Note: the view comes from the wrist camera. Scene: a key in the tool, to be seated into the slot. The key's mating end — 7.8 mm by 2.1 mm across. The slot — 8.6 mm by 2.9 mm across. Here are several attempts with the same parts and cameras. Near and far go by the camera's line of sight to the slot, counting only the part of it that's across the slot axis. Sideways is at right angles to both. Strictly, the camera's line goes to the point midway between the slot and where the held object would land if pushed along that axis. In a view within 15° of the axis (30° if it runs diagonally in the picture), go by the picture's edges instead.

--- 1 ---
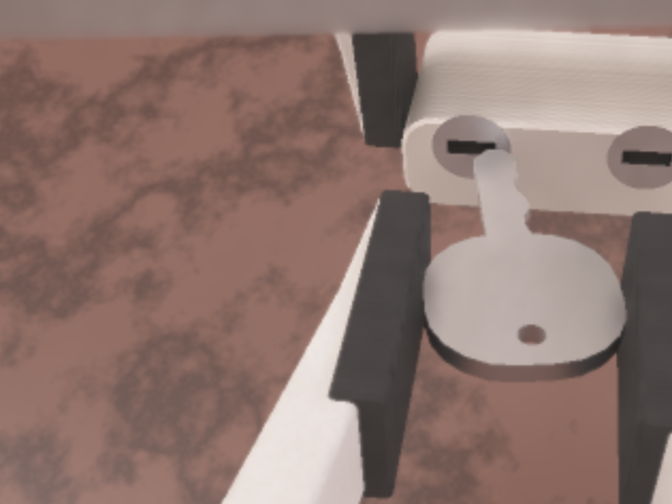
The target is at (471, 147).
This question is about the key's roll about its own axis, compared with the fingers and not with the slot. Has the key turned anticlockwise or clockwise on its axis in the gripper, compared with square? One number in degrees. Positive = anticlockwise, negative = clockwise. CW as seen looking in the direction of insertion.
0

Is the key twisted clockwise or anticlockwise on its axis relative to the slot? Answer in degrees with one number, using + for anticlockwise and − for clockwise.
-2
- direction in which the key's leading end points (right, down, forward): [-0.12, -0.60, 0.79]

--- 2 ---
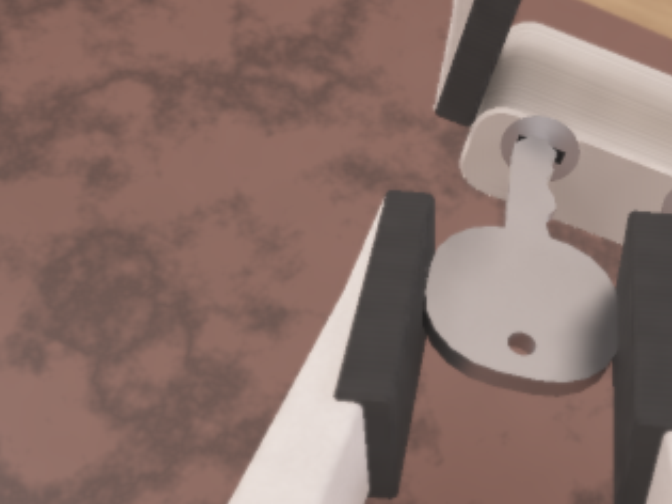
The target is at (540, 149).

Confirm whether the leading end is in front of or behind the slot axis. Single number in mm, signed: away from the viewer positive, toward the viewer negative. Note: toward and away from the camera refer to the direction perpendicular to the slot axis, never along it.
-1.5

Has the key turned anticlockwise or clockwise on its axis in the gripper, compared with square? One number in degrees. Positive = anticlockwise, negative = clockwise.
-11

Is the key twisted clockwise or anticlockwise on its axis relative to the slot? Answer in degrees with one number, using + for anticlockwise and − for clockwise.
4
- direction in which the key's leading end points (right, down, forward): [0.06, -0.67, 0.74]

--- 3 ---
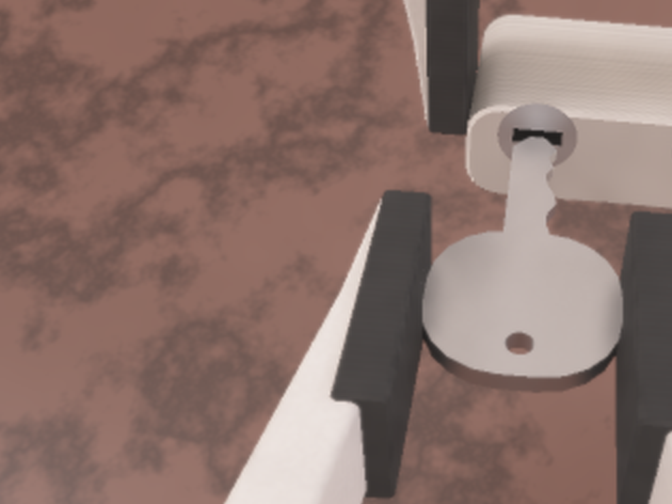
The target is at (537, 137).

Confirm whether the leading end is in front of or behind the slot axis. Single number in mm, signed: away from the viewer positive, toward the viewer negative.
0.0

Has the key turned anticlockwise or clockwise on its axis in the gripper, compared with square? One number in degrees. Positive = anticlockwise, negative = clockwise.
0

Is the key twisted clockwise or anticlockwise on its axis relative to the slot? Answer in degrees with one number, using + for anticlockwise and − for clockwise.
0
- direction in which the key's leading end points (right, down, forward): [0.06, -0.67, 0.74]

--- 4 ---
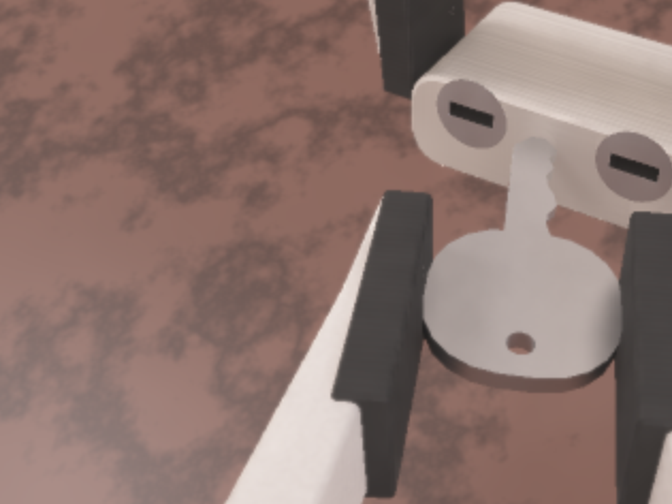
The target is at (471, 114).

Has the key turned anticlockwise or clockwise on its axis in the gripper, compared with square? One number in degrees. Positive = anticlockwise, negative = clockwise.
-4

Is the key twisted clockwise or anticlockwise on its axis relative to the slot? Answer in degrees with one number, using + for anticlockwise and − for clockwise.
-4
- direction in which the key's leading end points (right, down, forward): [0.06, -0.67, 0.74]

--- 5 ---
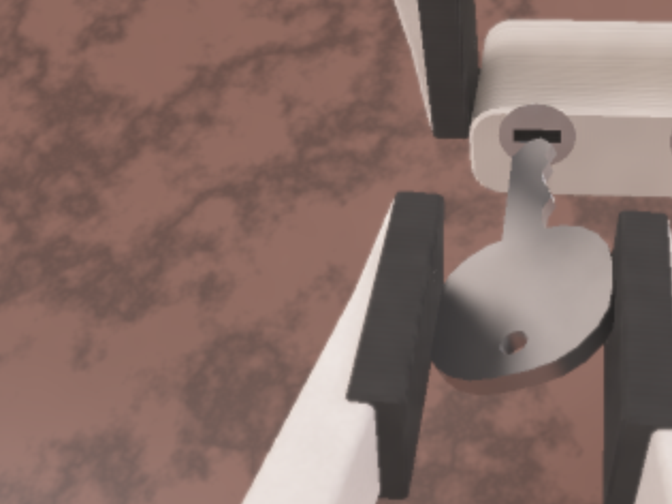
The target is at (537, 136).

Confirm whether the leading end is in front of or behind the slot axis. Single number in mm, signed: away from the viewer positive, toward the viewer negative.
-3.0

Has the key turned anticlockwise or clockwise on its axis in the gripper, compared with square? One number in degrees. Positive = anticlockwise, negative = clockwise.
26

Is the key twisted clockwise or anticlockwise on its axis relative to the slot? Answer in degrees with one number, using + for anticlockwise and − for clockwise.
22
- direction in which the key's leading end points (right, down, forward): [0.06, -0.66, 0.75]

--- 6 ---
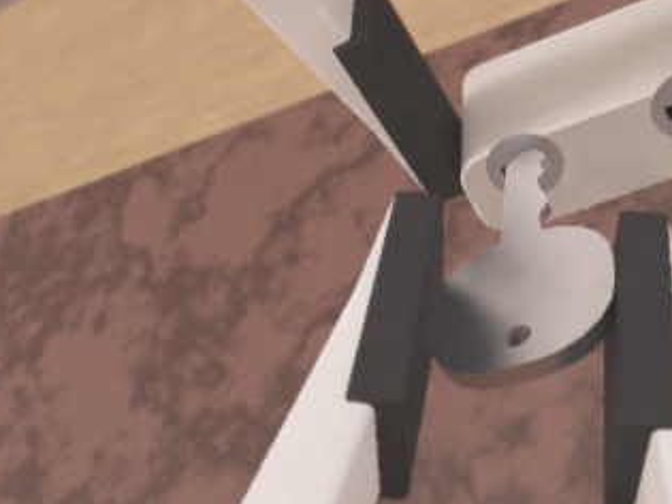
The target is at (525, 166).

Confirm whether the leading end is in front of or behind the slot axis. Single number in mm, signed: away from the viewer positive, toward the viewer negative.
-3.3

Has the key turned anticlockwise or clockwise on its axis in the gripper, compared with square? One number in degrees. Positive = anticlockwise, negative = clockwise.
26

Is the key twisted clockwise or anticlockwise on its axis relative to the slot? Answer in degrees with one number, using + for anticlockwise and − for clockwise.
-1
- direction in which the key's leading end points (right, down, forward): [0.03, -0.60, 0.80]

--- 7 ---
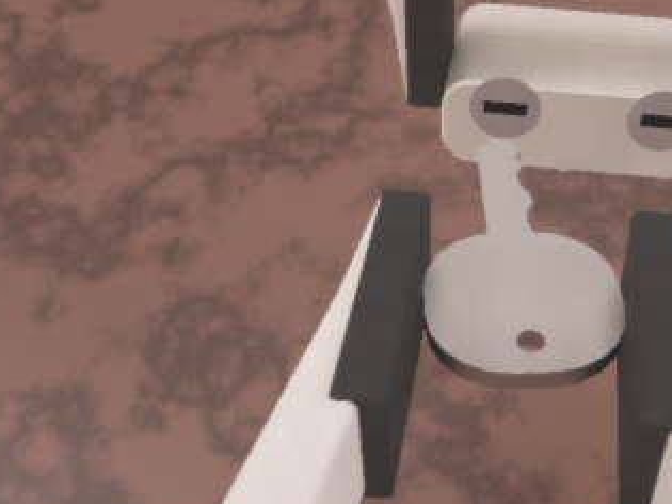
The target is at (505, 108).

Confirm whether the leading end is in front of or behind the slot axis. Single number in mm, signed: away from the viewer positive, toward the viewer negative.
-6.8

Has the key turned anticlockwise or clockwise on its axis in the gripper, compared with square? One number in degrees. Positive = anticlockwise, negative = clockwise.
0

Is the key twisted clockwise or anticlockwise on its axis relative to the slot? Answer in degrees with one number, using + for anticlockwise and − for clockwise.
0
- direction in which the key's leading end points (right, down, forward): [-0.11, -0.66, 0.75]

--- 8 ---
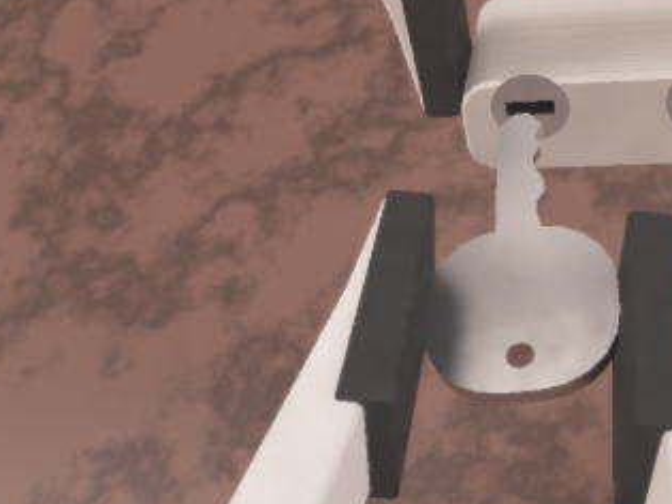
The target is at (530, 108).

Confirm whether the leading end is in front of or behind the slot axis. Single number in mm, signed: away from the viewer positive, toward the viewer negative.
-2.7

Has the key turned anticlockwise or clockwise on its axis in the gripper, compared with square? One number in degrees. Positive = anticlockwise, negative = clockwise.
13

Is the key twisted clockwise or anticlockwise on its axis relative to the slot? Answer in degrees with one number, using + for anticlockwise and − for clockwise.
4
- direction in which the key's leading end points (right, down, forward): [0.00, -0.78, 0.62]
